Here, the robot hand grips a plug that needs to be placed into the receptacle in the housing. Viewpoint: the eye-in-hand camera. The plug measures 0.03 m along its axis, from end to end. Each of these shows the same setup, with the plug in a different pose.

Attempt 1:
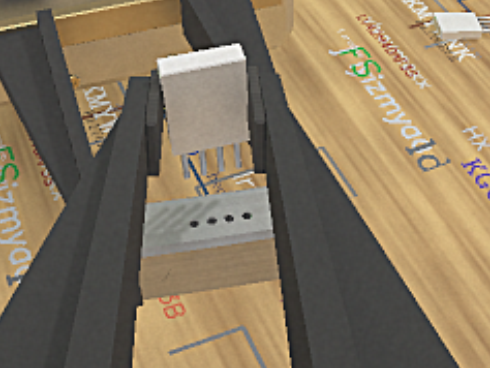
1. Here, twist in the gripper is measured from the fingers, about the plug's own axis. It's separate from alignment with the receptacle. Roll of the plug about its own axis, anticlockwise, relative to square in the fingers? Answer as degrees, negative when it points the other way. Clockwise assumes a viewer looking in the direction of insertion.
+11

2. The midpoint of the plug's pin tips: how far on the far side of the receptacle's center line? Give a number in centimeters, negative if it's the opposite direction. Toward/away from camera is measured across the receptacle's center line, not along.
+0.83

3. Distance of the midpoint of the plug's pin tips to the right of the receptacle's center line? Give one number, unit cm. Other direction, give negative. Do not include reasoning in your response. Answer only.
-0.12

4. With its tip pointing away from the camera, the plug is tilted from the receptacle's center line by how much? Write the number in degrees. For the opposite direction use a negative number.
+2

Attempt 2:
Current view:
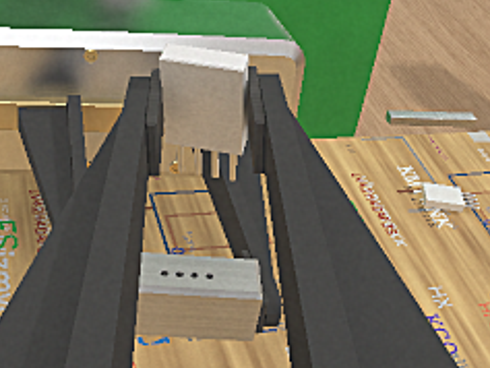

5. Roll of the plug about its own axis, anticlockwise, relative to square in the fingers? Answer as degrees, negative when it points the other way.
-15

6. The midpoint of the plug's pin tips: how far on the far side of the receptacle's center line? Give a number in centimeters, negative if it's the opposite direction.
-0.79

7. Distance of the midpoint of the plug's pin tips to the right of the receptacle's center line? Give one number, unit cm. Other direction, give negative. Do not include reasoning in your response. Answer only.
+0.12

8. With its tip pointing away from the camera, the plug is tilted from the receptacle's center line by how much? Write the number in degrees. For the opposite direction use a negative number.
+11

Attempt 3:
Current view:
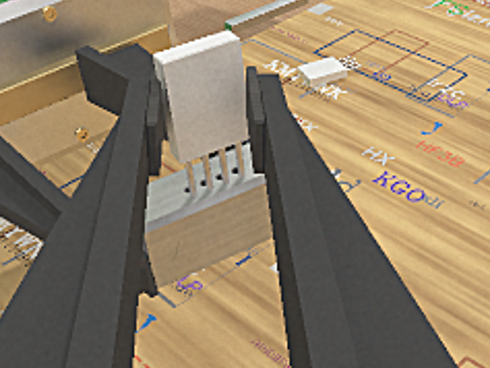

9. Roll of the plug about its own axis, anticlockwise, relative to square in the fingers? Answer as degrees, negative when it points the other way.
+24

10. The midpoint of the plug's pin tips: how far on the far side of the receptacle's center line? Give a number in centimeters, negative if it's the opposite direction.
-0.22

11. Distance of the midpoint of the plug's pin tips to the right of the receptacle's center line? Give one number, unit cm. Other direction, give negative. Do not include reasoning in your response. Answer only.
+0.09

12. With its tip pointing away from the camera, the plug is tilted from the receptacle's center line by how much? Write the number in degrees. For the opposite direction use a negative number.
-2

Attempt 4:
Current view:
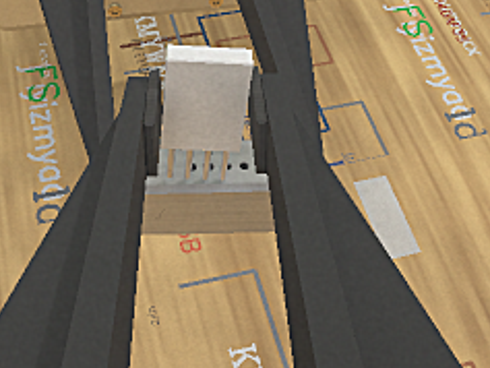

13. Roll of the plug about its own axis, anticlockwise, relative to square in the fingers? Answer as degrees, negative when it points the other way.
0

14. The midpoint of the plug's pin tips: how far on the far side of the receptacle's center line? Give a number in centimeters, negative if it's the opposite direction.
-0.31

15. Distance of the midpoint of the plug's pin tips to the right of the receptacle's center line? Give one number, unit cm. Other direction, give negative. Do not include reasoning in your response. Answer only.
-0.44

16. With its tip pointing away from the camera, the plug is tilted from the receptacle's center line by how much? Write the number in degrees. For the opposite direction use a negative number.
-8

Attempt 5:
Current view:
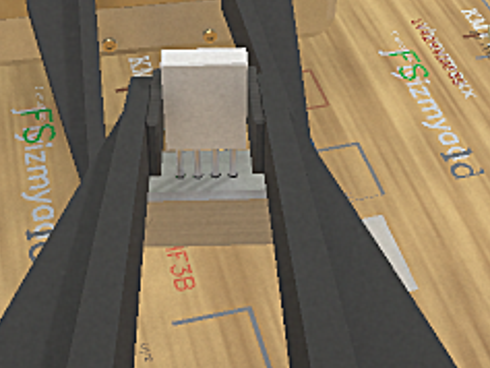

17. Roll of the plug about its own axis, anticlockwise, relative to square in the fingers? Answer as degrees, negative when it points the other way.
0

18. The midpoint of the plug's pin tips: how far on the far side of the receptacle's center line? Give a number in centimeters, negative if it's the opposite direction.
0.00

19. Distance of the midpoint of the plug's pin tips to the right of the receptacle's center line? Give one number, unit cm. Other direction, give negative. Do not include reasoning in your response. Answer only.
0.00

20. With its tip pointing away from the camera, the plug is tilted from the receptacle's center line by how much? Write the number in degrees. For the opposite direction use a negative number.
0

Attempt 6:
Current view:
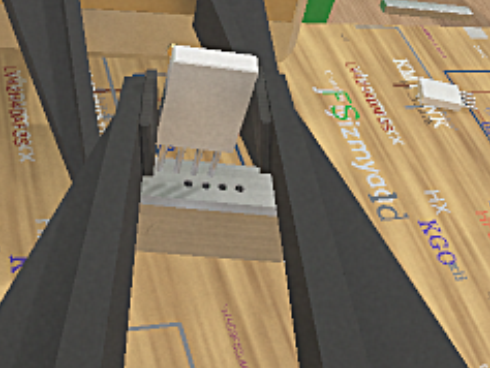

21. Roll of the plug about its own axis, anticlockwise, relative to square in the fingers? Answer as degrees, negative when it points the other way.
+1

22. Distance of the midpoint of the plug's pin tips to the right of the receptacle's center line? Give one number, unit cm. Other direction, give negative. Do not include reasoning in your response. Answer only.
-0.63

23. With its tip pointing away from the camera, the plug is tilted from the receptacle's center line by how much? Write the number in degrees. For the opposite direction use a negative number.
+2

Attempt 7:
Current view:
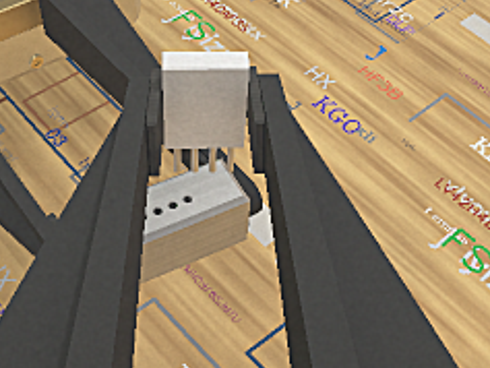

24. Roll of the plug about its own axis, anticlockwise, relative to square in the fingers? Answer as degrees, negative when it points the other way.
0

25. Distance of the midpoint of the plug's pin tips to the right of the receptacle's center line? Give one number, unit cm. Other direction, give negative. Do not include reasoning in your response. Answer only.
+0.80

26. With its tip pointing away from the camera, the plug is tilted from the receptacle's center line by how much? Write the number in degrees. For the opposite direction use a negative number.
0

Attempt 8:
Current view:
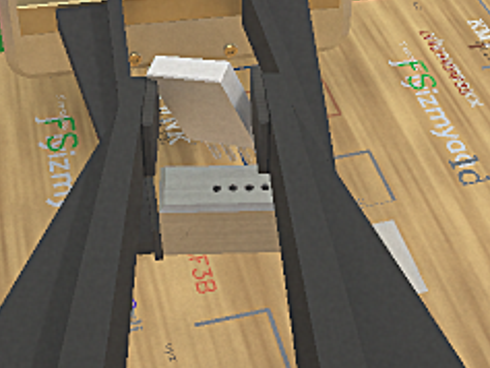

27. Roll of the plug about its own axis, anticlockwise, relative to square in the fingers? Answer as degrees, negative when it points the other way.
-24

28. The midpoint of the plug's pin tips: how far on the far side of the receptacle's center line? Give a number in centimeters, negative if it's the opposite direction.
-0.42

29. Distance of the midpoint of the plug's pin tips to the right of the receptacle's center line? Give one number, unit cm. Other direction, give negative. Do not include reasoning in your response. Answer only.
0.00

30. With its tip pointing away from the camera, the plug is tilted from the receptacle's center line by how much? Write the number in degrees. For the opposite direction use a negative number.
+10
